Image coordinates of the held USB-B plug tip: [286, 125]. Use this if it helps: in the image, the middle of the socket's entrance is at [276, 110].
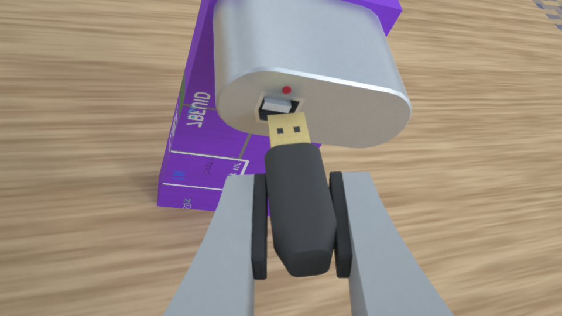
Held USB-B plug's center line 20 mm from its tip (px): [297, 192]
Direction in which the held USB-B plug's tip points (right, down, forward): [-0.10, -0.69, 0.71]
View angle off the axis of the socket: 46°
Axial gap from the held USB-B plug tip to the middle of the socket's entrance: 4.7 mm
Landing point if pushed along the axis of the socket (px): [283, 110]
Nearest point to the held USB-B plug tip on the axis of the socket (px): [279, 125]
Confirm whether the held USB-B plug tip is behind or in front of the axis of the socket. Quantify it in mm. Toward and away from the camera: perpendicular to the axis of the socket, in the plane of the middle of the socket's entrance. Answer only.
0.4 mm behind
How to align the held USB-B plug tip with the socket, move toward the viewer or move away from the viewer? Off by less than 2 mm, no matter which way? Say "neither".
neither
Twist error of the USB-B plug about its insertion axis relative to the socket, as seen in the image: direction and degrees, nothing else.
counterclockwise 20°
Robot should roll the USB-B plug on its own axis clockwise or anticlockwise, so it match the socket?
clockwise
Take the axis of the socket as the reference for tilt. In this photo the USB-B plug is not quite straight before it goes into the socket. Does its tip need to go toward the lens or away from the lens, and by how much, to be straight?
Toward the lens, 7°
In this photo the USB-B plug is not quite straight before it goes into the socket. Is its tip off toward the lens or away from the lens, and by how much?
Away from the lens, 7°
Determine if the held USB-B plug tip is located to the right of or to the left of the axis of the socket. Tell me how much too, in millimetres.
1.5 mm right
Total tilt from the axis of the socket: 7°
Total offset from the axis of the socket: 1.6 mm
